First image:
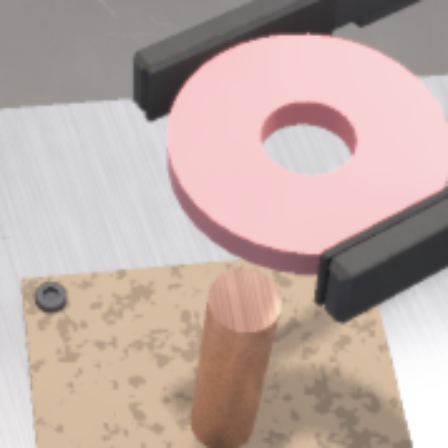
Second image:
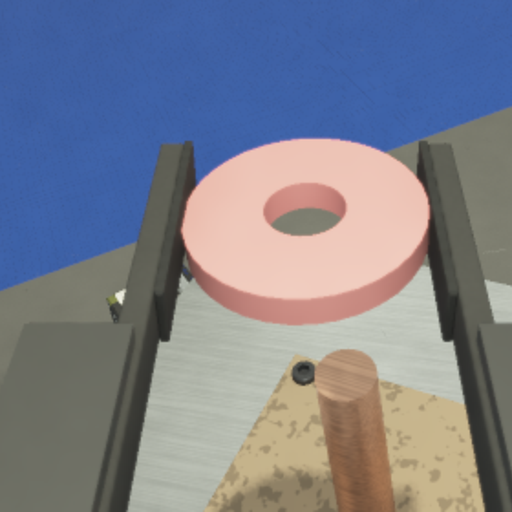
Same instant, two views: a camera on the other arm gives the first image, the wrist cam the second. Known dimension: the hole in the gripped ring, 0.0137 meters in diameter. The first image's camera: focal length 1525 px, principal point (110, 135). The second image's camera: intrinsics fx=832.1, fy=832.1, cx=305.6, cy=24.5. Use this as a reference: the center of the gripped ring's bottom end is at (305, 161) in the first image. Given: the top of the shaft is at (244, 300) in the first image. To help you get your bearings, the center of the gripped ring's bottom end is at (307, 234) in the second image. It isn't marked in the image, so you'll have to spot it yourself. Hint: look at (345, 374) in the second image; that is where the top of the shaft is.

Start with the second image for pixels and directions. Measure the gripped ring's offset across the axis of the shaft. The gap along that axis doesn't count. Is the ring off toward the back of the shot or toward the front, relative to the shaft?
Toward the front

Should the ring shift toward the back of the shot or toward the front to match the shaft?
Toward the back

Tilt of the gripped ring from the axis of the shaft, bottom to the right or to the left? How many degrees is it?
Left, 4 degrees

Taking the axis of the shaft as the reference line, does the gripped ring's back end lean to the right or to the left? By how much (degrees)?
Right, 4 degrees
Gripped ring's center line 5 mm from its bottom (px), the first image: (308, 139)
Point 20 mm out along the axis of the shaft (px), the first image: (256, 235)
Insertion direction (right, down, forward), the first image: [-0.02, 0.59, 0.81]
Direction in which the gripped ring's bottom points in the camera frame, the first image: [0.02, 0.63, 0.77]
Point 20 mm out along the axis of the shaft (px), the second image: (333, 297)
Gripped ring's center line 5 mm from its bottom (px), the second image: (305, 210)
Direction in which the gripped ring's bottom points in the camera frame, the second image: [0.07, 0.90, 0.44]
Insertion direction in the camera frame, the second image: [0.13, 0.89, 0.44]
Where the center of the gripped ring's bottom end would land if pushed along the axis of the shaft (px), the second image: (334, 395)
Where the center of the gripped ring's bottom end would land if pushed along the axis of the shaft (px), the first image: (275, 297)

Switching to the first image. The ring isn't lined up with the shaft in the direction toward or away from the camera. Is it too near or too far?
Too far

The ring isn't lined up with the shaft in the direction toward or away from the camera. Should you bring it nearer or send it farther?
Nearer
